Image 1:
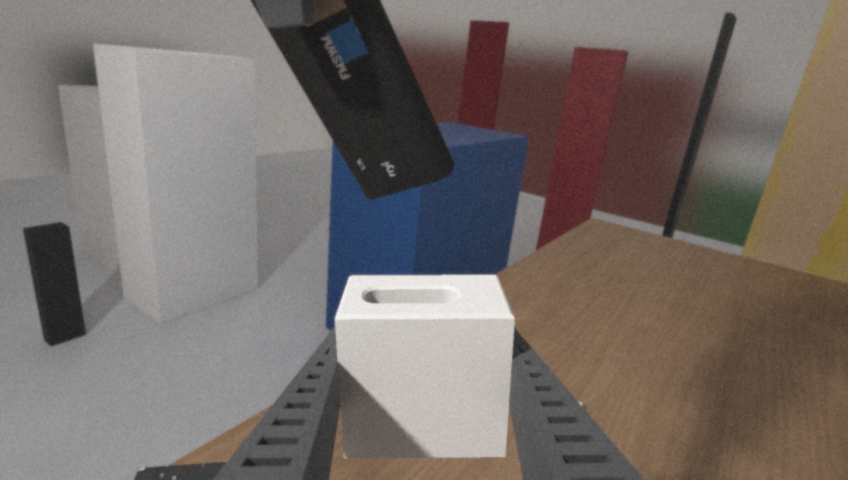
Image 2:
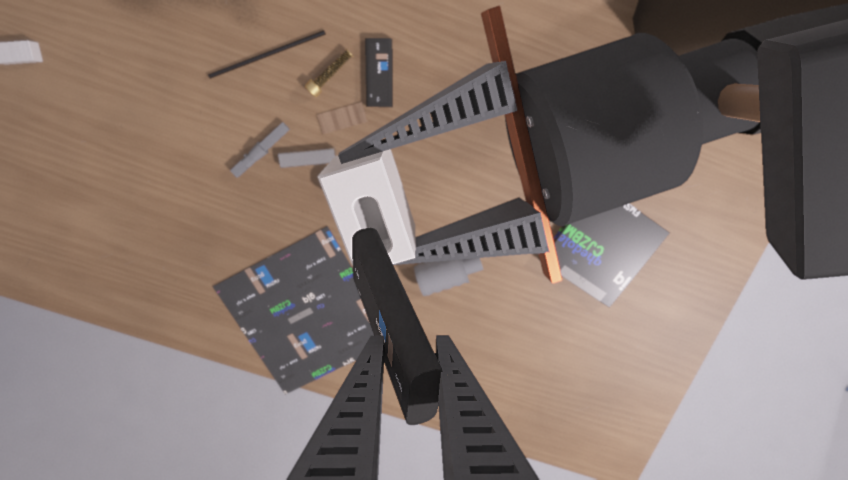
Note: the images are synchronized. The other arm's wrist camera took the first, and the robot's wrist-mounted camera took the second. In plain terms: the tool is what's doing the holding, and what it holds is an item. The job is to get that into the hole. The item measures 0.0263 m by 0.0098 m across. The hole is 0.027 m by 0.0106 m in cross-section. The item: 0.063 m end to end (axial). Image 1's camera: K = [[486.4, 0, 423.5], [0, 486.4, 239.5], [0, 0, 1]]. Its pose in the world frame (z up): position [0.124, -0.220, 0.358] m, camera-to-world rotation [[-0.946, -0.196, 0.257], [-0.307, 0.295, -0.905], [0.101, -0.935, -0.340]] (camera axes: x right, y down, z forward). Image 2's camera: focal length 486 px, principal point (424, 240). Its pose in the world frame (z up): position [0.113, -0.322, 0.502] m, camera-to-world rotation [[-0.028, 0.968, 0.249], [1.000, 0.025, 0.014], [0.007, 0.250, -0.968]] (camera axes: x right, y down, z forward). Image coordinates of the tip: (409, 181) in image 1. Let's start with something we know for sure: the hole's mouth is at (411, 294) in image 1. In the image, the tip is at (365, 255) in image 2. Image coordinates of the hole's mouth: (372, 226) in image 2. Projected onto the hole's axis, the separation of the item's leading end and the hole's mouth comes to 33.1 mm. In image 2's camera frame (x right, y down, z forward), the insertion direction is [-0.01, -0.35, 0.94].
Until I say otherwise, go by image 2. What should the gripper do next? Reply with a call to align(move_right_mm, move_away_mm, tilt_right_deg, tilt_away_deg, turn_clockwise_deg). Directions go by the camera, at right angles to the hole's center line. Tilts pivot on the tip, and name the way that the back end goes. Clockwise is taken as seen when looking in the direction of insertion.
align(-0.1, -0.2, -25, -14, -18)

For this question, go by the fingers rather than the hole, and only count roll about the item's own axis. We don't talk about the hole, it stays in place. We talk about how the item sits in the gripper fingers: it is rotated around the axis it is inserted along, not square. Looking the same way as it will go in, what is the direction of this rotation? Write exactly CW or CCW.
CW
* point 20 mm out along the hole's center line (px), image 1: (410, 228)
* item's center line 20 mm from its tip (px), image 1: (374, 114)
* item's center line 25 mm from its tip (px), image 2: (384, 303)
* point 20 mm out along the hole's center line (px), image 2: (368, 242)
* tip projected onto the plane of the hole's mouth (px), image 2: (372, 226)
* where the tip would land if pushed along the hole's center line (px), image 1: (410, 294)
